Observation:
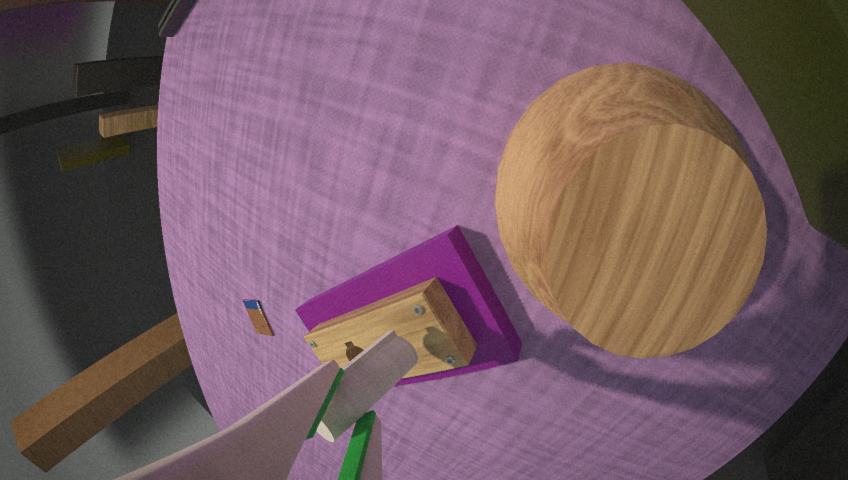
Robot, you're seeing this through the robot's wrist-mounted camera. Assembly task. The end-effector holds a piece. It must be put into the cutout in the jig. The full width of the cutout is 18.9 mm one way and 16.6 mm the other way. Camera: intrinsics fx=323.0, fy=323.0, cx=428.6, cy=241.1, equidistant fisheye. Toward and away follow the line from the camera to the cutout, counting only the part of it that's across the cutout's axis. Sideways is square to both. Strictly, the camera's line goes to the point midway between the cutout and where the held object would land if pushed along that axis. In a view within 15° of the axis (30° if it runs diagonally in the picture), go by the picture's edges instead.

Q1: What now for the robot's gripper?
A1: Tilt the piece's tail end 8° right and 8° closer to the camera, pivoting on its tip. Shift the piece 12.2 mm left and 39.5 mm farther from the camera. Then slide it straight in.
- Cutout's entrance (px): (359, 358)
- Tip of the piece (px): (402, 351)
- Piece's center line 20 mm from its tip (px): (368, 381)
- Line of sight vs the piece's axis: 56°
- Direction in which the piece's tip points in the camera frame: [0.55, -0.34, 0.76]
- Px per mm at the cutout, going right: 2.0
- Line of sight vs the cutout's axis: 54°
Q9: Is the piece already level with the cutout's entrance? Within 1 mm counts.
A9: No
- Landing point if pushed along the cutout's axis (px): (415, 333)
